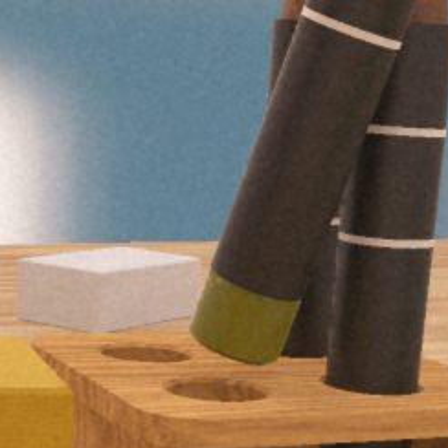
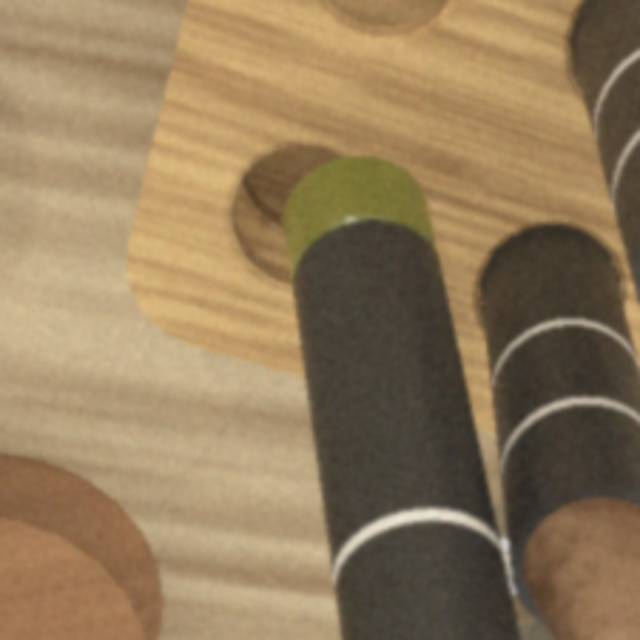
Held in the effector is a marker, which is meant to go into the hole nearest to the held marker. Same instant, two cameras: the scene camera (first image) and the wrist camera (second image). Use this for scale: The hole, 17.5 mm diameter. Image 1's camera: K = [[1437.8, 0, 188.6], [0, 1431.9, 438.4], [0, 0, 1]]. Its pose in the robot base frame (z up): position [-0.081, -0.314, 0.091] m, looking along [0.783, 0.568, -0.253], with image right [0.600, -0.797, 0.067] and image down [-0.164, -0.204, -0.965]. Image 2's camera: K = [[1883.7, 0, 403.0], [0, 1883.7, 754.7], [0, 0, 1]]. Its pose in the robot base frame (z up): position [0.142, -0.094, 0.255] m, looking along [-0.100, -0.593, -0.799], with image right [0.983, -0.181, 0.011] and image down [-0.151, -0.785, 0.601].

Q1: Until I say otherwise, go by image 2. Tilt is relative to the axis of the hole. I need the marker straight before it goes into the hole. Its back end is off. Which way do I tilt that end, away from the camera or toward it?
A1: Toward the camera.

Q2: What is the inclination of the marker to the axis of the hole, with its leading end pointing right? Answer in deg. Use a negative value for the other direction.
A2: -8

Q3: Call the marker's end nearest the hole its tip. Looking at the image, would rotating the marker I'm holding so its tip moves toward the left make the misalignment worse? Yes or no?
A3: Yes

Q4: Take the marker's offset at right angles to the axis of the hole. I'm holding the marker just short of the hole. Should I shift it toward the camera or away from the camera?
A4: I should shift it away from the camera.

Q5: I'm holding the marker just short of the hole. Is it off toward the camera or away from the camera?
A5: It's off toward the camera.
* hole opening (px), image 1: [216, 389]
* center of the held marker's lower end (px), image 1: [231, 346]
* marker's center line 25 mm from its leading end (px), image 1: [281, 214]
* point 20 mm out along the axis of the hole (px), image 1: [225, 274]
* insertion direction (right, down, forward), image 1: [-0.07, 0.97, 0.25]
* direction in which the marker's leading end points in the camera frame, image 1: [-0.33, 0.88, 0.35]
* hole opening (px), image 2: [304, 220]
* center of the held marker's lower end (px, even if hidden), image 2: [355, 213]
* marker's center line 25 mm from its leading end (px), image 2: [380, 355]
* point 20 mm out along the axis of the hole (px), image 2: [299, 287]
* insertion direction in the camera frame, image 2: [-0.01, -0.60, 0.80]
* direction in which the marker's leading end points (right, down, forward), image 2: [-0.12, -0.79, 0.61]
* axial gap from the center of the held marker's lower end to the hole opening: 6 mm
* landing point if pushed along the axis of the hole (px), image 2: [355, 193]
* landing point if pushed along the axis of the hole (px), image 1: [229, 381]
